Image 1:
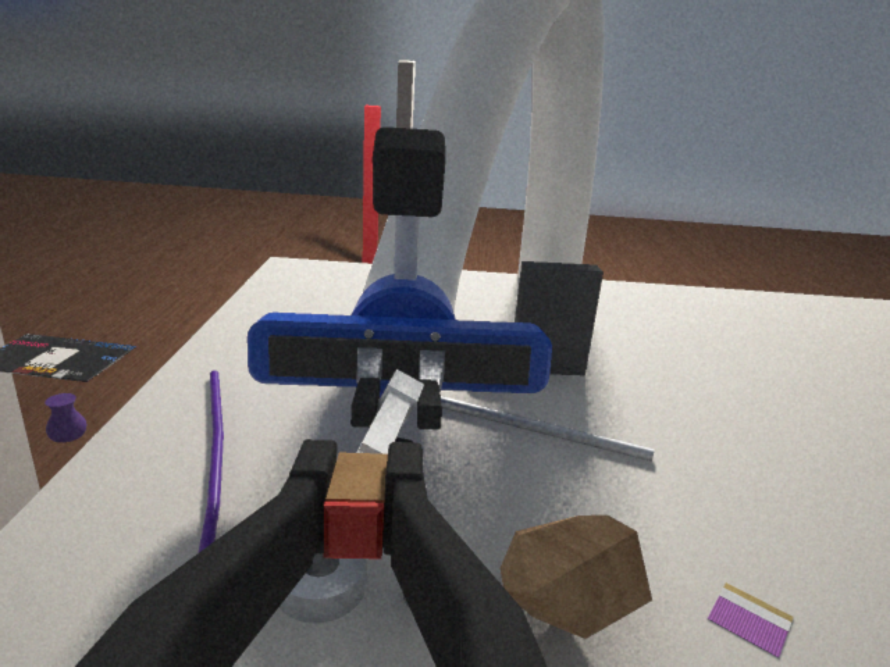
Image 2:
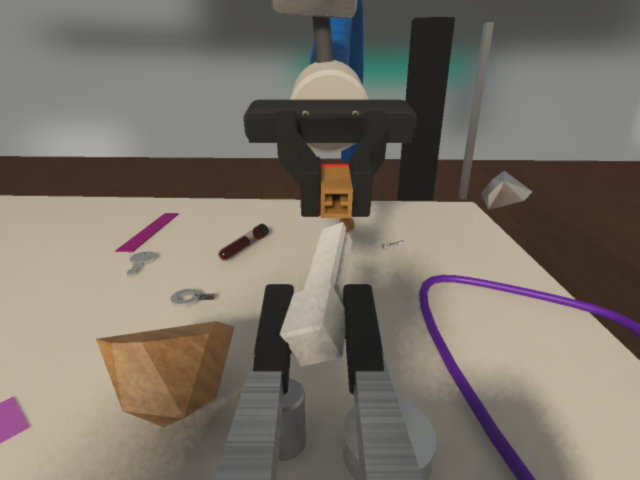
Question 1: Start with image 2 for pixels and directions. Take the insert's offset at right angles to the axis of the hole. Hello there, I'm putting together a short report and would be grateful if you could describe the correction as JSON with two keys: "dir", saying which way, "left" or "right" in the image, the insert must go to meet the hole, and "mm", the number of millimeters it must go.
{"dir": "right", "mm": 0.6}
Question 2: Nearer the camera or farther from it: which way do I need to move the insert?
Nearer the camera.
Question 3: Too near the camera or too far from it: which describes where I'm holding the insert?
Too far from it.
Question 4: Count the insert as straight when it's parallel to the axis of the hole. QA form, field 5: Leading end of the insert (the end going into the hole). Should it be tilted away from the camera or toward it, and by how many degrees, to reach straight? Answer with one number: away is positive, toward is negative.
-4.1°
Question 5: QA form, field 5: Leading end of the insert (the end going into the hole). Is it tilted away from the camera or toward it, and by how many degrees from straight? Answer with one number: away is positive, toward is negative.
4.1°
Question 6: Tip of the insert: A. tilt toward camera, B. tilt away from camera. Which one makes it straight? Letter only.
A
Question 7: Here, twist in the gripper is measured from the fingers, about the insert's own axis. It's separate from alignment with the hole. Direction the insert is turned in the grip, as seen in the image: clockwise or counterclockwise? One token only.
counterclockwise
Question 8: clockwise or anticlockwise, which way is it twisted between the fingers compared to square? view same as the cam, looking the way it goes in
anticlockwise
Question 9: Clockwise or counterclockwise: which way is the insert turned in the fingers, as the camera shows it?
counterclockwise
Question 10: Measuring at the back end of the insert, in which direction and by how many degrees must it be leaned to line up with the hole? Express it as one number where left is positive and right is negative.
-8.7°
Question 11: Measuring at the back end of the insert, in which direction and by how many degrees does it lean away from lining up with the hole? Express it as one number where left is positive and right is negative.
+8.7°
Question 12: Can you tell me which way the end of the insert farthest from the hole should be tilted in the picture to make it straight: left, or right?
Right
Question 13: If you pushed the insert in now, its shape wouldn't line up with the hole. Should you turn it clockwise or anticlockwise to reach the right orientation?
Turn it clockwise.
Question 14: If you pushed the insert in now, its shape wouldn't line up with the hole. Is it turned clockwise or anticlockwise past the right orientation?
It's turned anticlockwise past it.
